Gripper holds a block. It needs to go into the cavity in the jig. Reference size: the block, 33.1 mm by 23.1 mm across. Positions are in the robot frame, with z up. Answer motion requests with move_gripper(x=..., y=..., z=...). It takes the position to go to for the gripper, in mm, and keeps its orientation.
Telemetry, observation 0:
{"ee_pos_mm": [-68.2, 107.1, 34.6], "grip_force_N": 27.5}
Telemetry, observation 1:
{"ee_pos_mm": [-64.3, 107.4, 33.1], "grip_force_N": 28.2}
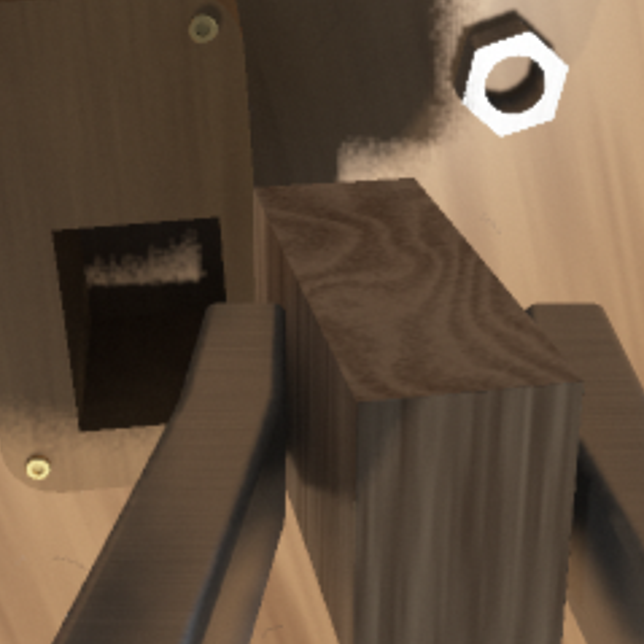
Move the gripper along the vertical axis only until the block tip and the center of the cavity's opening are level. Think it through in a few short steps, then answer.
Now at [-64.3, 107.4, 33.1]
Move by [0.0, 0.0, -8.4]
x: -64.3 + 0.0 = -64.3
y: 107.4 + 0.0 = 107.4
z: 33.1 - 8.4 = 24.7
=> move_gripper(x=-64.3, y=107.4, z=24.7)
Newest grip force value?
28.2 N
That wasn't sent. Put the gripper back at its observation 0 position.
move_gripper(x=-68.2, y=107.1, z=34.6)
